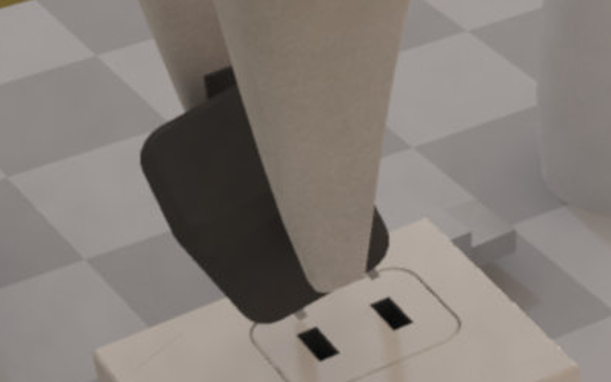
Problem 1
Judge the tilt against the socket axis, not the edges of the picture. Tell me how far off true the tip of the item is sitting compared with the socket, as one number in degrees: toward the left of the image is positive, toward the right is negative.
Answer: -12°

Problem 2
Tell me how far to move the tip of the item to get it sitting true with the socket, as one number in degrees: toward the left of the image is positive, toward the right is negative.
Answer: 12°

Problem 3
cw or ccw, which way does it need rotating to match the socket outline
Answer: ccw

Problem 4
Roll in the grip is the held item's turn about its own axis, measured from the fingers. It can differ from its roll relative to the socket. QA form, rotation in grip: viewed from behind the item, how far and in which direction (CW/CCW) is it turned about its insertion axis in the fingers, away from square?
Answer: 11° CW

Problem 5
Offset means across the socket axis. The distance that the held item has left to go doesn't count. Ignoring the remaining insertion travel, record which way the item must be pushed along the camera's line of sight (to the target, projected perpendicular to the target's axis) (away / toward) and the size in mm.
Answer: Toward, 6.2 mm

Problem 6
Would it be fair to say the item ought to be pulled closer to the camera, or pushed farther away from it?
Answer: pulled

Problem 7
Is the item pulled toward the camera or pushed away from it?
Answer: pushed

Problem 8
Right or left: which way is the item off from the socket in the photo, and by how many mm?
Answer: Left, 2.3 mm

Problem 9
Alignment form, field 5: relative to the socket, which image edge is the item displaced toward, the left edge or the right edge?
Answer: Left edge

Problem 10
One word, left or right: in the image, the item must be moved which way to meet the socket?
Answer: right

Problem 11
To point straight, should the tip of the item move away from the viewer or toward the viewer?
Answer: toward
